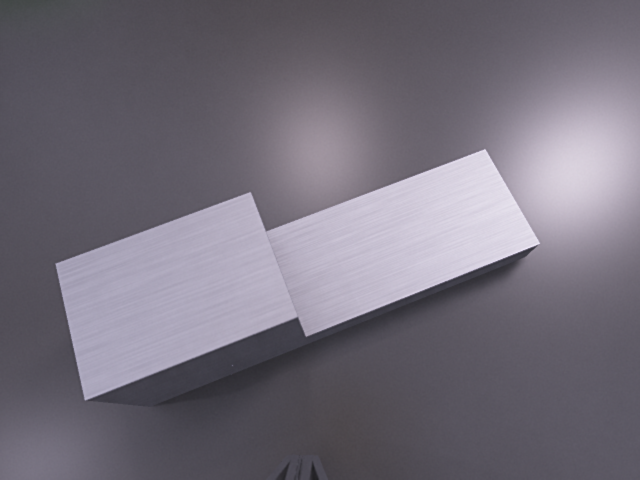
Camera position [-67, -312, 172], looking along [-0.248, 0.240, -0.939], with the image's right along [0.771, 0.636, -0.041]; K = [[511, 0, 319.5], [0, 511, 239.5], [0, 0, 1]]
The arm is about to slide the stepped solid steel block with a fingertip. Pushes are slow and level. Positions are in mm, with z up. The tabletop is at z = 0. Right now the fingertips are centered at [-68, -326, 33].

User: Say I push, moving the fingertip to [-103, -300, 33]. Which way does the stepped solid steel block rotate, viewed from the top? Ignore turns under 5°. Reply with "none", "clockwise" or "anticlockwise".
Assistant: none
